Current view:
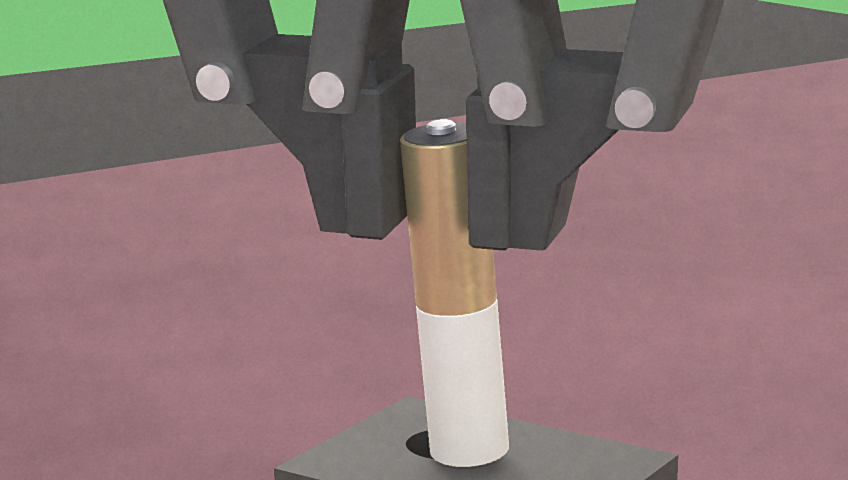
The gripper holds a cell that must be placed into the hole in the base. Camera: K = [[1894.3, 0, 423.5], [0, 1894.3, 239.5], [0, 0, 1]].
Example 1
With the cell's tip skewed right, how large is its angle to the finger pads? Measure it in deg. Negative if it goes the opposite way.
+3

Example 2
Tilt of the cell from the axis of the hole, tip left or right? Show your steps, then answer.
Tip at [469, 451]
30 mm back along its center line: [450, 238]
If it were straight, that would be at [470, 232]
The difference has a component of 19.9 px left
At about 7.83 px/mm, that's 19.9 / 7.83 = 2.5 mm
Its tail end leans asin(2.5 / 30) = 5° that way, so its tip points right
So: right

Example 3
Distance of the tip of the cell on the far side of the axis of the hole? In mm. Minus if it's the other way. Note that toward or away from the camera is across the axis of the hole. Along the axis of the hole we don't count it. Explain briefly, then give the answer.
Tip at [469, 451], hole at [448, 443]
Gap along the axis ≈ 0.7 mm
Pushed straight in, it lands at [469, 456]
Its miss has a component of 12.1 px closer to the camera
Scale that way ≈ 2.77 px/mm
Offset = 12.1 / 2.77 = 4.4 mm
So: -4.4

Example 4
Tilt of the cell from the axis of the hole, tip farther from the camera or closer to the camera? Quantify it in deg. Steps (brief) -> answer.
Tip at [469, 451]
30 mm back along its center line: [450, 238]
If it were straight, that would be at [470, 232]
The difference has a component of 4.5 px closer to the camera
At about 2.04 px/mm, that's 4.5 / 2.04 = 2.2 mm
Its tail end leans asin(2.2 / 30) = 4° that way, so its tip points farther from the camera
So: farther, 4°
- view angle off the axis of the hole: 69°
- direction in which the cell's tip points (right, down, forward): [0.09, 0.94, 0.33]
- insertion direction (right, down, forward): [0.00, 0.96, 0.26]
